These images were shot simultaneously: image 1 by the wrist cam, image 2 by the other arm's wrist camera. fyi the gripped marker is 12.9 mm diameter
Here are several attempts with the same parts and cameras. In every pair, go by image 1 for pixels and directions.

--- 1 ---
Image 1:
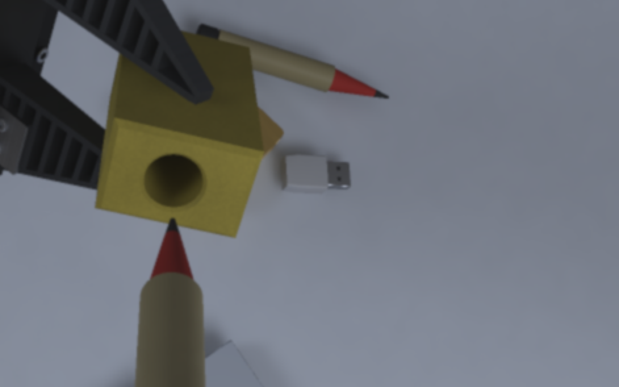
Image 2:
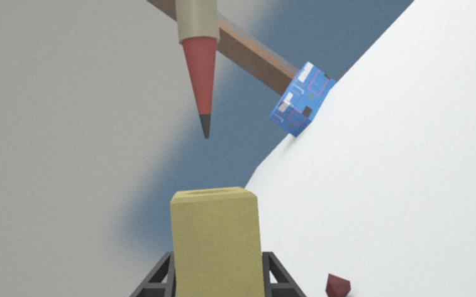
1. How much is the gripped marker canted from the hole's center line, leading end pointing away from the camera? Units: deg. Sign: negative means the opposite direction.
0
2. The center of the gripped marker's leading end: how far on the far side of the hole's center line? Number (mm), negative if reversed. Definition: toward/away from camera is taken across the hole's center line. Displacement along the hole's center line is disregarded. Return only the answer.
0

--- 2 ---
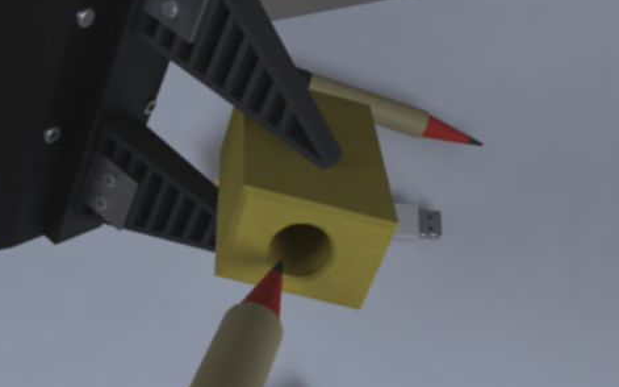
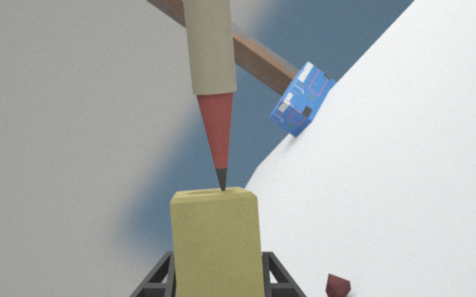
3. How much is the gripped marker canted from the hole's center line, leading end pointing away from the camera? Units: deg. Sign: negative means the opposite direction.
+7
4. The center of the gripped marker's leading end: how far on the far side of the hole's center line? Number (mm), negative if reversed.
+2

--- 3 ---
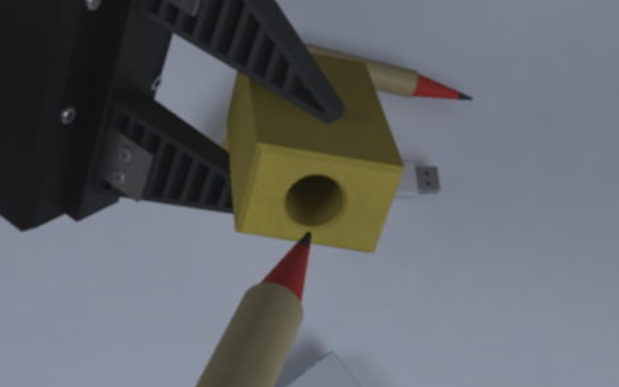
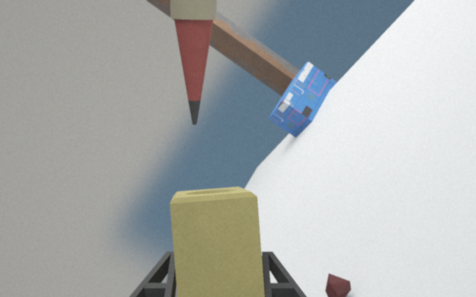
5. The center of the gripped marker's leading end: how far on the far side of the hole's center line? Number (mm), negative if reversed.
-5

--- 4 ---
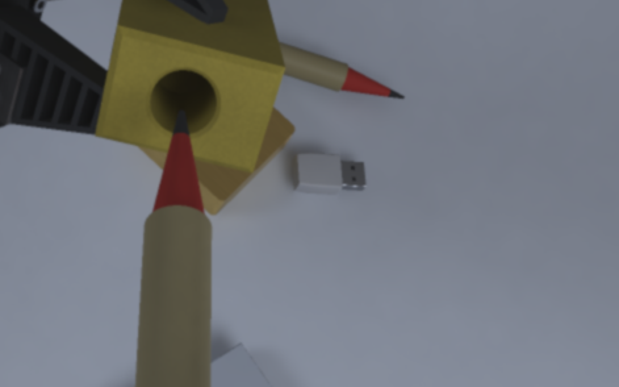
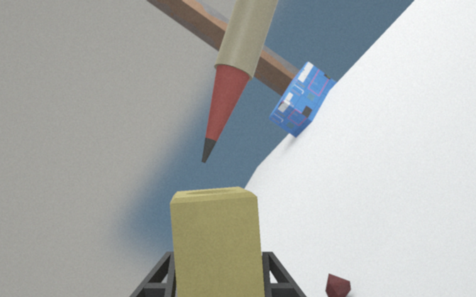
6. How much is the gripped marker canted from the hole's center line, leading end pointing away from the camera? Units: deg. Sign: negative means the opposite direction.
-23
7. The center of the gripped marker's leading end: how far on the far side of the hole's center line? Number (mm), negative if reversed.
-2

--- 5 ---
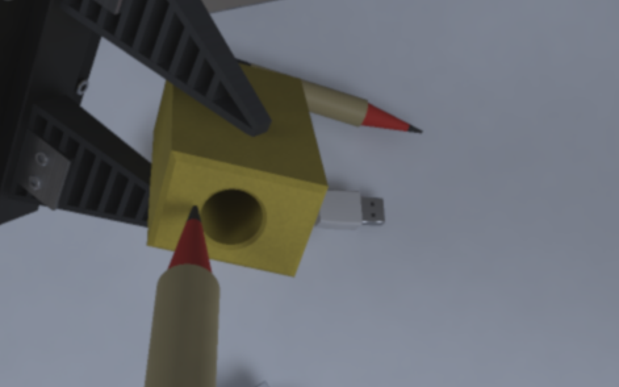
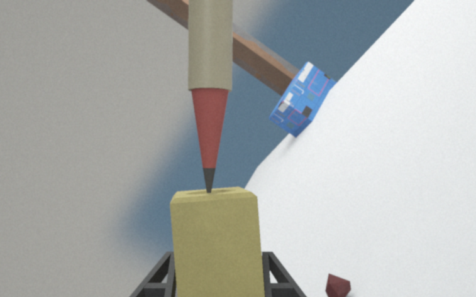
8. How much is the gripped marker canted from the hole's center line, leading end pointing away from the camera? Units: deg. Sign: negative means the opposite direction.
-4
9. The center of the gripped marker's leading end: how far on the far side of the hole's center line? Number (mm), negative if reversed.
-4
